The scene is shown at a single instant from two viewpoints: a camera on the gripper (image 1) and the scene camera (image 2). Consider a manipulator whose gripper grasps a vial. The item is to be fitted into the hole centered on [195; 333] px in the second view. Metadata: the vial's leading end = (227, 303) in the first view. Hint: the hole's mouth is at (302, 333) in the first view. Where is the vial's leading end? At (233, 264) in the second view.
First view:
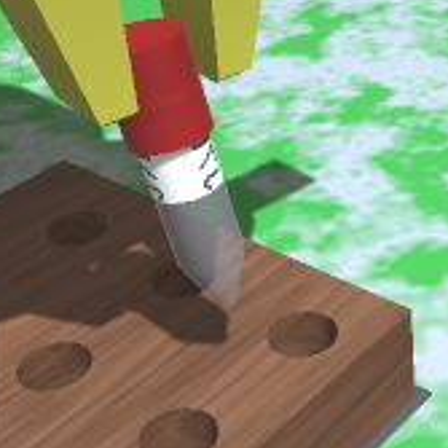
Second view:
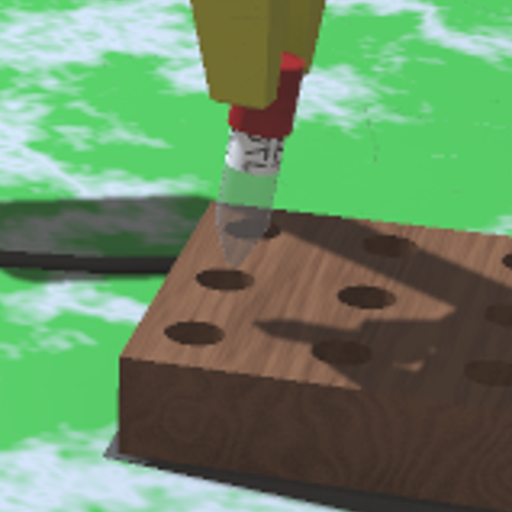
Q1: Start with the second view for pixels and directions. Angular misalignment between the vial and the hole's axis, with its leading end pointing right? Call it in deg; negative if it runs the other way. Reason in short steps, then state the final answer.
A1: Leading end at (233, 264)
30 mm back along its center line: (262, 111)
If it were straight, that would be at (237, 109)
The difference has a component of 24.9 px right
At about 5.75 px/mm, that's 24.9 / 5.75 = 4.3 mm
Its back end leans asin(4.3 / 30) = 8° that way, so its leading end points left
Final answer: -8
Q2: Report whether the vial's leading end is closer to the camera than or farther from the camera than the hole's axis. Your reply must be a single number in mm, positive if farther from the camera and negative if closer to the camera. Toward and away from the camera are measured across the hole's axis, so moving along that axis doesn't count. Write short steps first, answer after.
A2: The second view: leading end at (233, 264), hole at (195, 333)
The first view: leading end at (227, 303), hole at (302, 333)
Let g be the gap along the axis, d the offset away from the second view's camera, and s the offset to the right in the second view
s ≈ 6.4 mm
In the second view it looks 12.8 mm out along the axis: 0.91 g + 0.4 d = 12.8
In the first view it looks 5.8 mm out along the axis: 0.77 g - 0.53 d + 0.36 s = 5.8
Solving: g = 10.4 mm, d = 8.4 mm
Final answer: +8.4
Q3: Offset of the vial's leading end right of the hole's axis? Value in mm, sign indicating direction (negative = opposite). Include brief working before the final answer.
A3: Leading end at (233, 264), hole at (195, 333)
Gap along the axis ≈ 10.3 mm
Pushed straight in, it lands at (231, 316)
Its miss has a component of 36.1 px right
Scale that way ≈ 5.65 px/mm
Offset = 36.1 / 5.65 = 6.4 mm
Final answer: +6.4
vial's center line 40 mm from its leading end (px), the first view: (137, 37)
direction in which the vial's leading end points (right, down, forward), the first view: [0.14, 0.80, 0.59]
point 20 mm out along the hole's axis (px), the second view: (197, 230)
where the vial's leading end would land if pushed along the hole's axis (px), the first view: (238, 356)
